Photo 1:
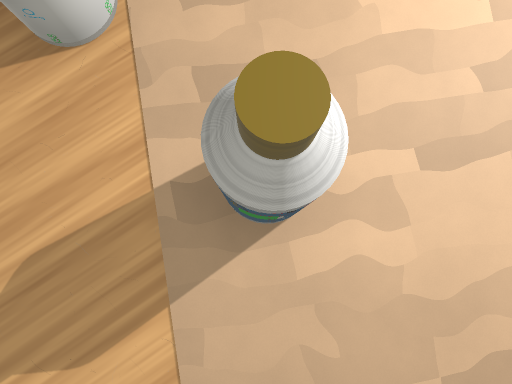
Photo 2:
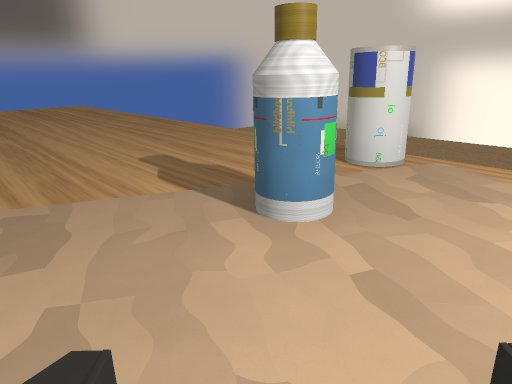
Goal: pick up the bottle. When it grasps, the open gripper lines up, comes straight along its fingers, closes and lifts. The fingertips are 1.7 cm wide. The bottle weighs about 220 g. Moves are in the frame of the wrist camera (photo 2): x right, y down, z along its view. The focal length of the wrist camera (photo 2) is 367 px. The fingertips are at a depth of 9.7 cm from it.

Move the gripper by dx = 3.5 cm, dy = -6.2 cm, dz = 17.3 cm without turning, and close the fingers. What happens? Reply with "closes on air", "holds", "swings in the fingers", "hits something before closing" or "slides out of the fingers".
holds

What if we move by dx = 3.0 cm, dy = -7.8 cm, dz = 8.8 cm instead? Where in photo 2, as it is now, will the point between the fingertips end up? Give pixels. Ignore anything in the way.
[339, 129]

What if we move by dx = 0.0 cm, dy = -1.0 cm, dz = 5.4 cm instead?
[286, 283]

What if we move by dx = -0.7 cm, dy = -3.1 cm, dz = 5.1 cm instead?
[269, 232]

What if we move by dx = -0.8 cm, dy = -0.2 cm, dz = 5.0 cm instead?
[267, 304]
